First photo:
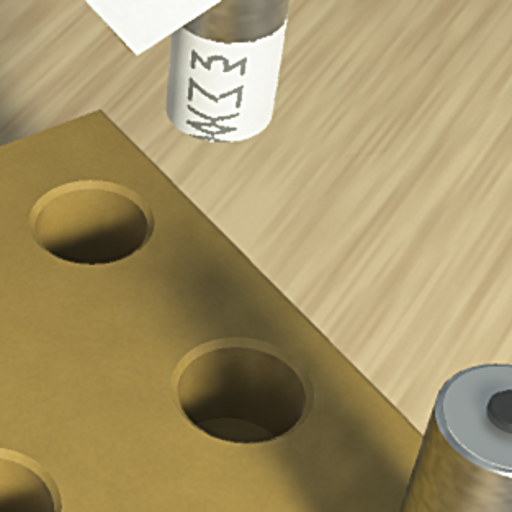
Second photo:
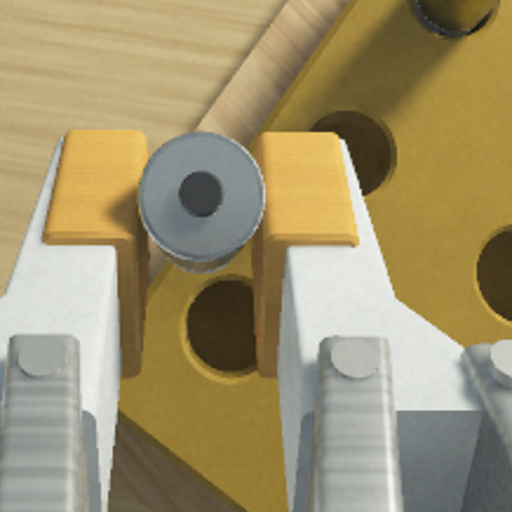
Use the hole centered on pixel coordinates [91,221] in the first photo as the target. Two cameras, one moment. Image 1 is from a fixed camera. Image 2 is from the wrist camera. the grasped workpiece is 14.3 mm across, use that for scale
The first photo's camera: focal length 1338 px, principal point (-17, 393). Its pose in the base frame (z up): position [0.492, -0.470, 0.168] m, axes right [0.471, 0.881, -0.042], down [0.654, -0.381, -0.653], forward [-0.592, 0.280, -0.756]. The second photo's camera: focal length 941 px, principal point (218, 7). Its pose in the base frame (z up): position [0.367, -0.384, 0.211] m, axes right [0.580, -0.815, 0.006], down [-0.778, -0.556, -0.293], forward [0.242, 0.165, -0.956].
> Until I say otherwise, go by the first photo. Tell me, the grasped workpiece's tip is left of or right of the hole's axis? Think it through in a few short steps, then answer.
Leading end at (218, 110), hole at (91, 221)
Gap along the axis ≈ 21.3 mm
Pushed straight in, it lands at (205, 228)
Its miss has a component of 114.4 px right
Scale that way ≈ 6.81 px/mm
Offset = 114.4 / 6.81 = 16.8 mm
=> Right

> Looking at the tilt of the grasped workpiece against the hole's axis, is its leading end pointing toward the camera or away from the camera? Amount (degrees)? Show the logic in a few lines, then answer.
Leading end at (218, 110)
10 mm back along its center line: (225, 48)
If it were straight, that would be at (225, 47)
The difference has a component of 0.6 px toward the camera
At about 4.55 px/mm, that's 0.6 / 4.55 = 0.1 mm
Its tail end leans asin(0.1 / 10) = 1° that way, so its leading end points away from the camera
=> Away, 1°
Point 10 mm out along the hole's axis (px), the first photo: (92, 168)
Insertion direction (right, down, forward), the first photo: [0.04, 0.65, 0.76]
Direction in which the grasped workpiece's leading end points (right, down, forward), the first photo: [0.04, 0.64, 0.76]
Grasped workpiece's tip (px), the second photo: (201, 228)
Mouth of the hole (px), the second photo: (231, 328)
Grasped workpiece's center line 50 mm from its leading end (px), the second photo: (201, 194)
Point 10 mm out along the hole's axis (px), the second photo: (232, 330)
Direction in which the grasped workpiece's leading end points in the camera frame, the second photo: [-0.02, 0.30, 0.95]
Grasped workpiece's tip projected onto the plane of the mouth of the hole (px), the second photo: (202, 236)
